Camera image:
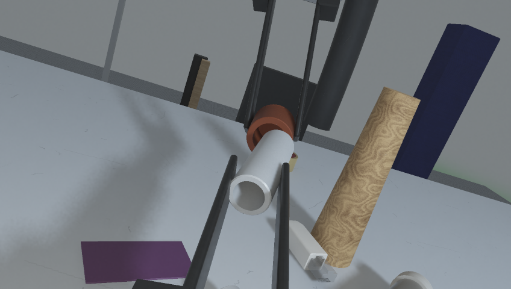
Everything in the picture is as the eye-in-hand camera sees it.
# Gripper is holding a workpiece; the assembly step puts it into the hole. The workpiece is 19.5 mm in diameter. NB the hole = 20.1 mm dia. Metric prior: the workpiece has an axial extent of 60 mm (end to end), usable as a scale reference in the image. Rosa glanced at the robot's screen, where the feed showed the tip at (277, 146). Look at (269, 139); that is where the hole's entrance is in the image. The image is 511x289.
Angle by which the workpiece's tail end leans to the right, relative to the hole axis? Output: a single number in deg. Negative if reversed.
-6
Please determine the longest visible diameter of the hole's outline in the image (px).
34
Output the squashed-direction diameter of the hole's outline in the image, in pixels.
31
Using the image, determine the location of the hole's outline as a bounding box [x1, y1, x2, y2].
[252, 123, 286, 155]
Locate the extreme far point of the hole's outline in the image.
(265, 154)
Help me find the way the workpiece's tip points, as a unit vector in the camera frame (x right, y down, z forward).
[0.25, -0.35, 0.90]
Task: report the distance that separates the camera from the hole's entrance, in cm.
22.3 cm
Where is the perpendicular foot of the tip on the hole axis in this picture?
(267, 145)
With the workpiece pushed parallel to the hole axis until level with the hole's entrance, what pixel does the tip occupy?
(278, 139)
